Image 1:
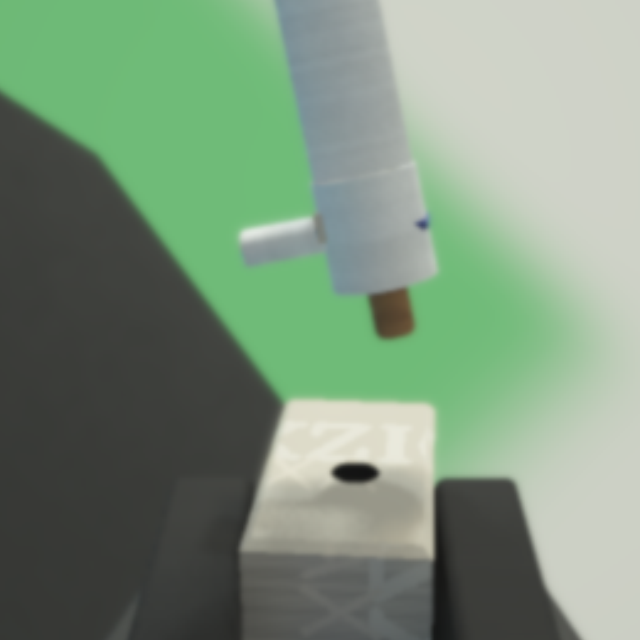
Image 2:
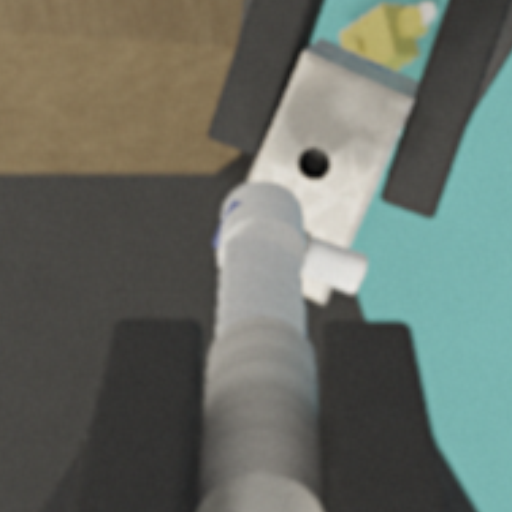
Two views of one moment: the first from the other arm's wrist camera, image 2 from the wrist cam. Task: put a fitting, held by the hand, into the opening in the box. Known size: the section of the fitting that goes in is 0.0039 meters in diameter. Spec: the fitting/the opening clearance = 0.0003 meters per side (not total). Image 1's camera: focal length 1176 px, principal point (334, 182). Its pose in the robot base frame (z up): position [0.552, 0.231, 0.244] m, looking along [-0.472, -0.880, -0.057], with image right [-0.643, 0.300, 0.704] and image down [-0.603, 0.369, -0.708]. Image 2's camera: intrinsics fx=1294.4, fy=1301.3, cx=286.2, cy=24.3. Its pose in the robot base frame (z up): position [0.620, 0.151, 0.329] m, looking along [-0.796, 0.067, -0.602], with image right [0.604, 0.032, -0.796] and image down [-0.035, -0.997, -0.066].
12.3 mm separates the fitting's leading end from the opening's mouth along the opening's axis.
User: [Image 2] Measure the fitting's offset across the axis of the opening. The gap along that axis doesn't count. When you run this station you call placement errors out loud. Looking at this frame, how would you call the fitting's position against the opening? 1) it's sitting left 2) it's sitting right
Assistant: 1
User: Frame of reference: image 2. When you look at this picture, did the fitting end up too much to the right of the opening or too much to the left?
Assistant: left
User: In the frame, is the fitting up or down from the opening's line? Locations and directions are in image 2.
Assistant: It's down from the line in the frame.
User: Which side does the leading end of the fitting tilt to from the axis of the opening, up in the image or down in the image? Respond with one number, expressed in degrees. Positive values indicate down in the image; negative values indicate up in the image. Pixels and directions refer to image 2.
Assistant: -10.4
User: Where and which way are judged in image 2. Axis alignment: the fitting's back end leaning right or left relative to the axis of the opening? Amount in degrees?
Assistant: right, 9.0 degrees
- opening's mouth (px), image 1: (355, 472)
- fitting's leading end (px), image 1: (396, 334)
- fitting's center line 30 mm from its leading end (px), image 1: (331, 22)
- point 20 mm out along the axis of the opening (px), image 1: (356, 268)
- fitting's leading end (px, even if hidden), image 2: (263, 201)
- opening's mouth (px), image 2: (314, 164)
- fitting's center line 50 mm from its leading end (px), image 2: (261, 429)
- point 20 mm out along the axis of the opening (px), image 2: (293, 198)
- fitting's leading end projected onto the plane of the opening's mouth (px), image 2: (278, 180)
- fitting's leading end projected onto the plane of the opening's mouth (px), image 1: (395, 454)
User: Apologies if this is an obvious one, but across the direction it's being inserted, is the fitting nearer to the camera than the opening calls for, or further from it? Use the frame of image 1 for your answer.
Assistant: further
